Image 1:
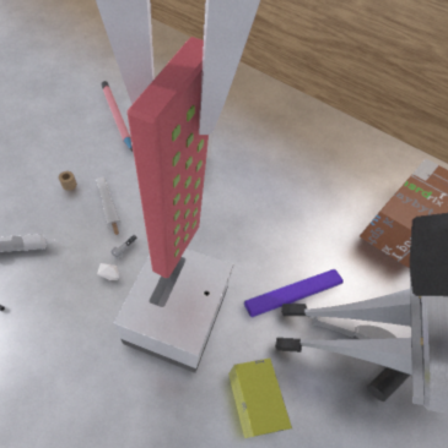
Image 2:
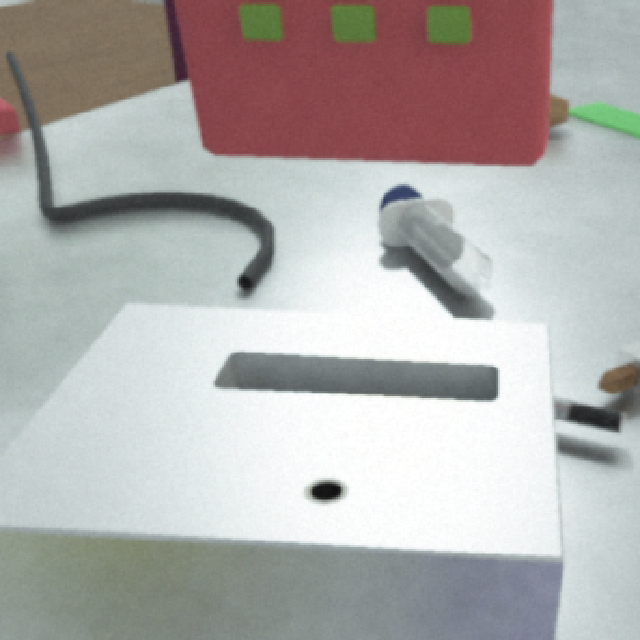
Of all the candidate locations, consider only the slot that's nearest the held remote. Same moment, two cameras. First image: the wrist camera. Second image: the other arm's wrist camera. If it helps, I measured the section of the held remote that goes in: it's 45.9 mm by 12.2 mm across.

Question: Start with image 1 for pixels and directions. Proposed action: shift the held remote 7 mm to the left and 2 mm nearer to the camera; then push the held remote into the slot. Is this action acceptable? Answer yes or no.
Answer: No. Tilt the held remote's upper end 3° further from the camera, pivoting on its tip. Roll it 6° anticlockwise, as seen from its upper end. Then make that move, and push it straight in.
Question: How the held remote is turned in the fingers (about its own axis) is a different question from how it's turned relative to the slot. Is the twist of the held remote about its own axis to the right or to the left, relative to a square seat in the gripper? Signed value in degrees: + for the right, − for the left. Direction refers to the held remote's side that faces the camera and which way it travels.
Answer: -28
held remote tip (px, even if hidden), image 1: (176, 248)
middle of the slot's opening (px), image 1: (168, 279)
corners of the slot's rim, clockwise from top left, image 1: (171, 253), (186, 258), (163, 308), (147, 302)
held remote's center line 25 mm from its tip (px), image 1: (176, 226)
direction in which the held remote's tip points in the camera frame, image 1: [0.00, 0.40, 0.92]
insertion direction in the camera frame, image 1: [0.00, 0.44, 0.90]
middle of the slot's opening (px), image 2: (359, 375)
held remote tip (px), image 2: (377, 150)
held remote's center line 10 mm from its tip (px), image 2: (371, 72)
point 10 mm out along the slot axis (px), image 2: (357, 321)
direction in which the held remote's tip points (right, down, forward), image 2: [0.02, 0.81, 0.58]
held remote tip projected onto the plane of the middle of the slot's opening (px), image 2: (383, 393)
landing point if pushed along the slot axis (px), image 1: (176, 277)
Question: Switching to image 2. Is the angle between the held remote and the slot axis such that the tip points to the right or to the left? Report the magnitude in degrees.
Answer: 3° right
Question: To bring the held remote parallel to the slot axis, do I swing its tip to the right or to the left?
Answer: left
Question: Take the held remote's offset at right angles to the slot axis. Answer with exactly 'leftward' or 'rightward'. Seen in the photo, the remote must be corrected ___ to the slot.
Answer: leftward
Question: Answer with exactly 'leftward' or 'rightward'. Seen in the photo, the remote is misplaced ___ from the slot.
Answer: rightward
